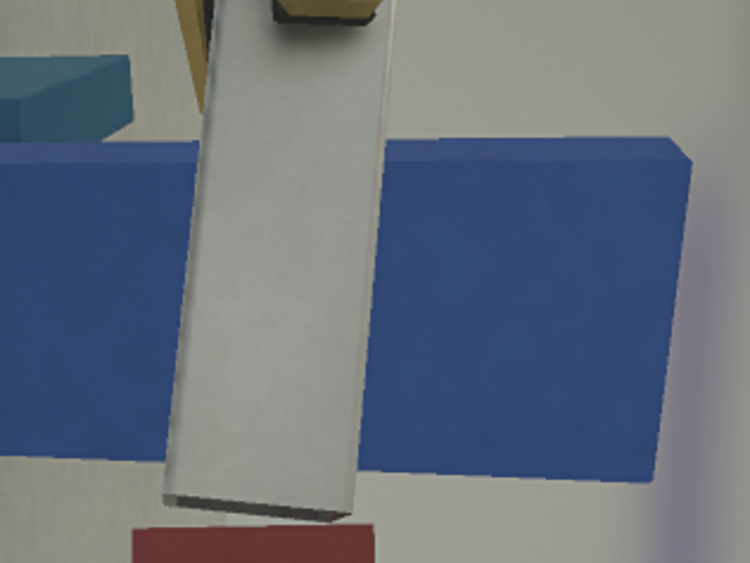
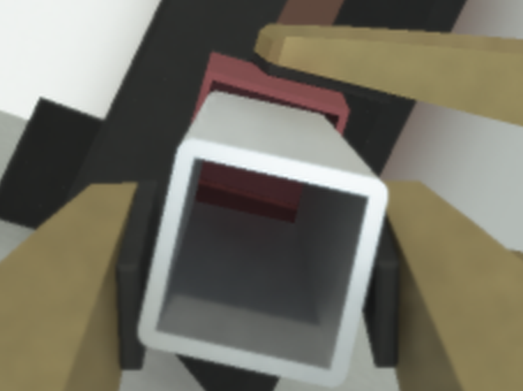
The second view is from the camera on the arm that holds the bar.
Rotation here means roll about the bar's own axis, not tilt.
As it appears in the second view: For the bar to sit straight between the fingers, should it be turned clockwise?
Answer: no
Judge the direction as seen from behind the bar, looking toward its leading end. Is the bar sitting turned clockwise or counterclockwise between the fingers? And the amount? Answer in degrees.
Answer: clockwise, 13°
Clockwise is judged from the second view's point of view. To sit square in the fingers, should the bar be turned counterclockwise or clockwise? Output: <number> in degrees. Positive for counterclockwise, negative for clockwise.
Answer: 13
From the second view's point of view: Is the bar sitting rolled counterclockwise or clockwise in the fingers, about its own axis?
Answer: clockwise
